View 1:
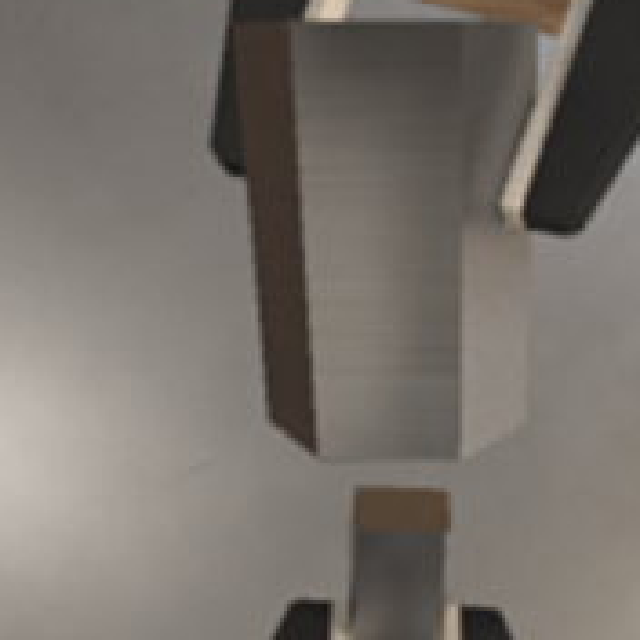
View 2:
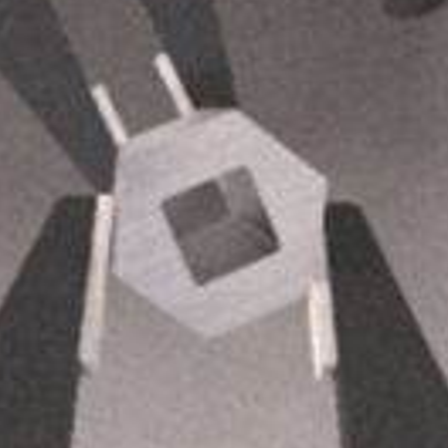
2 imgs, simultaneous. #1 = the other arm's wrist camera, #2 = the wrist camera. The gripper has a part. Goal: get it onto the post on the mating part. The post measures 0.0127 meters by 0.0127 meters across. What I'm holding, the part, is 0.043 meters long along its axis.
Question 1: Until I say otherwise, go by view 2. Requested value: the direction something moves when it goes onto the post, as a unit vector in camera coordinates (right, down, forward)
[-0.07, -0.11, 0.99]
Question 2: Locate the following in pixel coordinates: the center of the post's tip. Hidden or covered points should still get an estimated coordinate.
(187, 199)
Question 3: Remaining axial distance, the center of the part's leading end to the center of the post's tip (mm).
12.0 mm
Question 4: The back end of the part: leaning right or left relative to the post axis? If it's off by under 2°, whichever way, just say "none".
right
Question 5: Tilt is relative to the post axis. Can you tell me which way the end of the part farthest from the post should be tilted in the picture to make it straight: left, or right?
Left
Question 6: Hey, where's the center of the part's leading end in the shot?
(191, 196)
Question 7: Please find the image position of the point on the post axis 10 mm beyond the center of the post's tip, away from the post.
(187, 203)
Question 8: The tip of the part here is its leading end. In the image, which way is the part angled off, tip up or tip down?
Tip up
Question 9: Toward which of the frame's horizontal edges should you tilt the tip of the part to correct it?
Toward the bottom edge
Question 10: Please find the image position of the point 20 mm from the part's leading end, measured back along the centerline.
(203, 208)
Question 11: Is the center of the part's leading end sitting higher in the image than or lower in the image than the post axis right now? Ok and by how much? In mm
1.3 mm higher
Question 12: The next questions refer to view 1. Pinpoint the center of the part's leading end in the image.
(396, 423)
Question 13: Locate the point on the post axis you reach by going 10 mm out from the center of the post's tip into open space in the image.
(405, 436)
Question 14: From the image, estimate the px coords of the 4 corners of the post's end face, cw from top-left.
(354, 485), (448, 489), (451, 533), (350, 528)
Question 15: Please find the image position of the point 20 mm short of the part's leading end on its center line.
(391, 253)
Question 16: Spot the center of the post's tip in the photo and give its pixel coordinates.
(401, 508)
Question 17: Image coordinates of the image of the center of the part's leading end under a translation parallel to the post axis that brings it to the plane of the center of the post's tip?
(392, 511)
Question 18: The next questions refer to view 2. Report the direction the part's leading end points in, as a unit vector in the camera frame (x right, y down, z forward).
[-0.16, -0.14, 0.98]
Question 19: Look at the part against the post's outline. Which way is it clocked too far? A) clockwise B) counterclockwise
A
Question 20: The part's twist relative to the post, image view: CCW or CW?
CW
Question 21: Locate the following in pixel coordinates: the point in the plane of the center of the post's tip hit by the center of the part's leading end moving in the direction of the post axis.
(191, 192)
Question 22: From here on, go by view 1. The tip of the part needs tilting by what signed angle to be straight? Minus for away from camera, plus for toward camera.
-3.8°
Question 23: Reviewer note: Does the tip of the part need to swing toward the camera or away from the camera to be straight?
The tip needs to swing 3.8° away from the camera.
